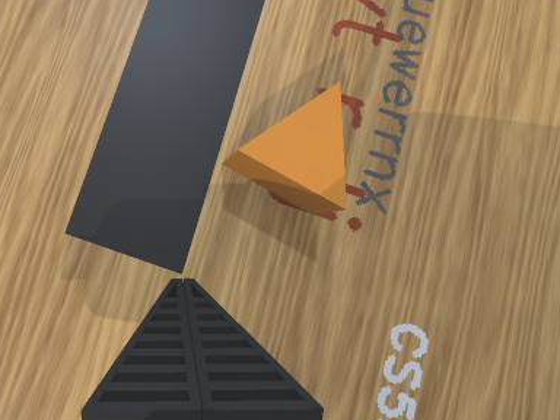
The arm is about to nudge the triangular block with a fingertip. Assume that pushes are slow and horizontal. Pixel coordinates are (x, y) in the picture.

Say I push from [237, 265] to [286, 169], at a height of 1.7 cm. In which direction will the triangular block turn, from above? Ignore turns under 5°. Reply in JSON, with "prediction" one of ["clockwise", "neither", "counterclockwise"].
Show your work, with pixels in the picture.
In the picture, it goes mostly up.
The center of mass is at [292, 153].
The push's line passes through the center of mass.
Pushing up, through the center of mass, slides it with almost no turn.
Answer: {"prediction": "neither"}
